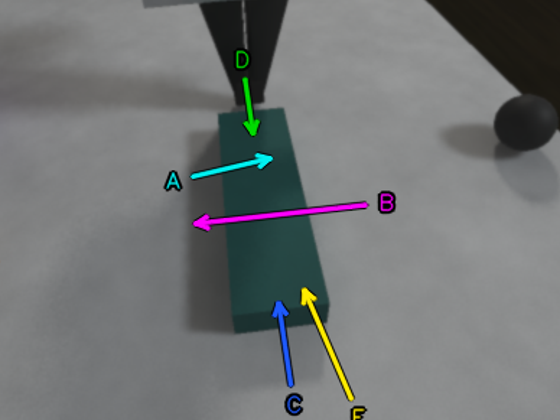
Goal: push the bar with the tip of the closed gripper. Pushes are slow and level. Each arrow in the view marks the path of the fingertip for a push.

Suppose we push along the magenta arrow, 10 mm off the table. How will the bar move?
It slides, and turns clockwise by about 50° (seen from above).
